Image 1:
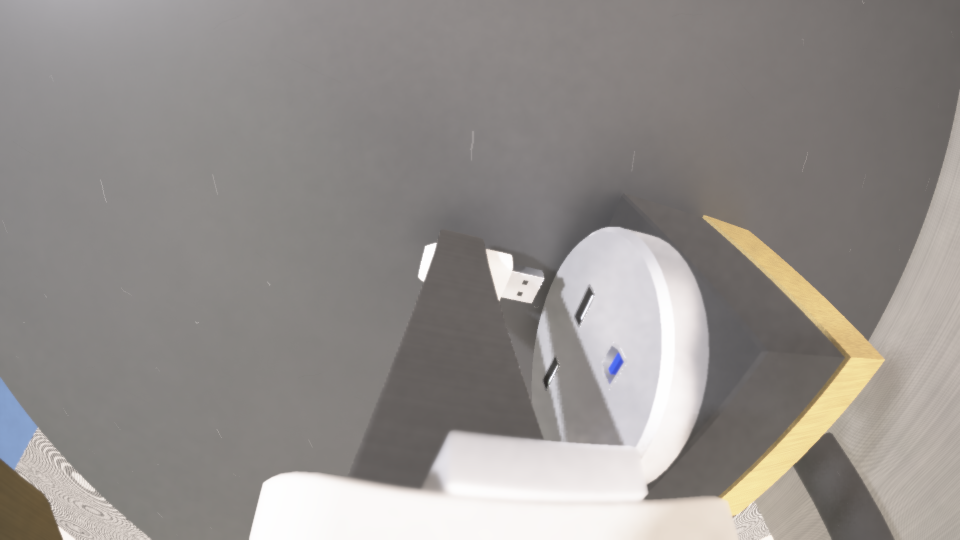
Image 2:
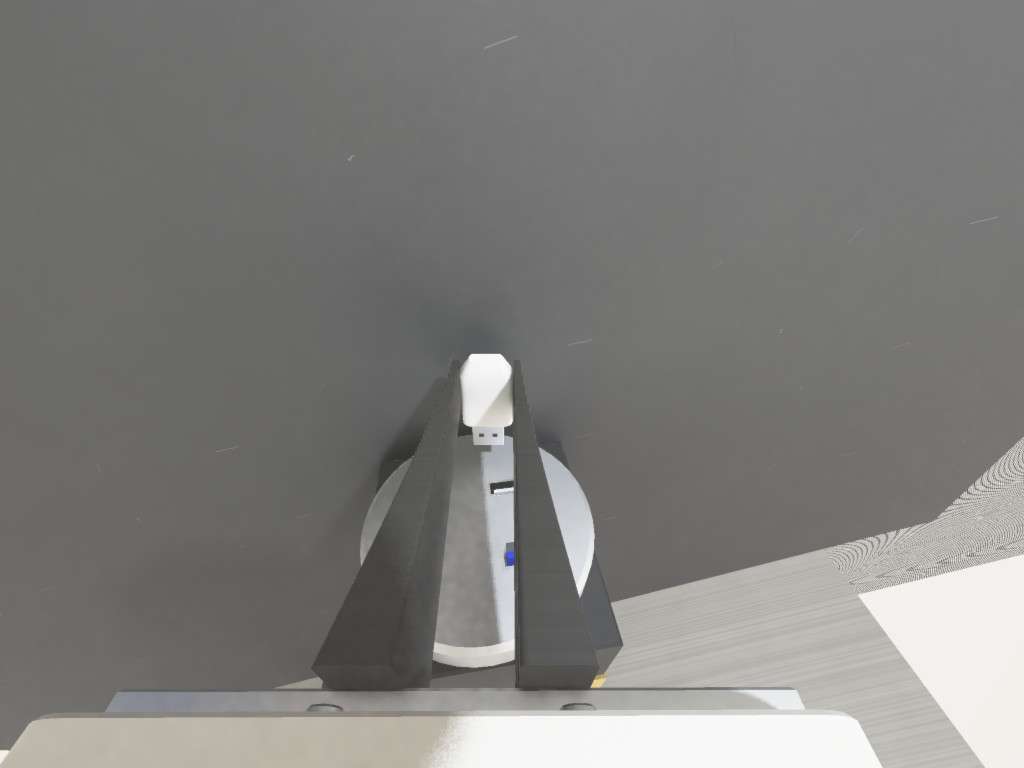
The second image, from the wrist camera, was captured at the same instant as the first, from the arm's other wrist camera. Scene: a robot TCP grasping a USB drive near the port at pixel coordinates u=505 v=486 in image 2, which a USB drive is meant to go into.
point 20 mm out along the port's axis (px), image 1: (526, 297)
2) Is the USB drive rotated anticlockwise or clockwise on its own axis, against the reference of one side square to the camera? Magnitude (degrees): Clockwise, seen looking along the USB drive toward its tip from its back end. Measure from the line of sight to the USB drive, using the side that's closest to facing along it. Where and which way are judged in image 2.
clockwise, 4 degrees
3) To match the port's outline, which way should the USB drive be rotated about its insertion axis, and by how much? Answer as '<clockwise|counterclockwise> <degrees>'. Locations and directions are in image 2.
counterclockwise 8
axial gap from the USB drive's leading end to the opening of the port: 11.4 mm
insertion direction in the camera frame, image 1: [0.96, 0.17, 0.22]
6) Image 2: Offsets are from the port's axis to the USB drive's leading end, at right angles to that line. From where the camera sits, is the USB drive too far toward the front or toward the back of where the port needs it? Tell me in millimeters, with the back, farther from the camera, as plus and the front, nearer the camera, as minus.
+14.0 mm
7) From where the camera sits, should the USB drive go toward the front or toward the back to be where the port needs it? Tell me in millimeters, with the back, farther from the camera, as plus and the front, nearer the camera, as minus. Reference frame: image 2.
-14.0 mm
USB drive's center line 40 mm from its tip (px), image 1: (423, 262)
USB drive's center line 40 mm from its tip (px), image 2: (485, 359)
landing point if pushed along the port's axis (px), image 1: (566, 292)
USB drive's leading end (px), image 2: (488, 441)
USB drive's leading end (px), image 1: (537, 287)
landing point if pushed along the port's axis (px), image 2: (489, 458)
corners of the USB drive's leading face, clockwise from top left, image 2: (474, 436), (504, 436), (503, 445), (473, 445)
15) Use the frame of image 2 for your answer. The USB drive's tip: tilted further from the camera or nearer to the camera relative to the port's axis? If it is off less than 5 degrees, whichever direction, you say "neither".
neither
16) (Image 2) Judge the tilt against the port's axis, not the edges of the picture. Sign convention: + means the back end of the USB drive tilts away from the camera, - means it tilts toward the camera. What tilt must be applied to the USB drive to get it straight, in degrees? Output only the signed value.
-4
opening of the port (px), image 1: (584, 306)
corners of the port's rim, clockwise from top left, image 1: (589, 286), (594, 294), (579, 325), (574, 316)
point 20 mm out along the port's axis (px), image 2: (505, 455)
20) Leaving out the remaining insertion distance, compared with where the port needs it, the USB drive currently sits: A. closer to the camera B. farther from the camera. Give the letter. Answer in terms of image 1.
B
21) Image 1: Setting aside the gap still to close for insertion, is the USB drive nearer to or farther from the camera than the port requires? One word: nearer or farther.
farther
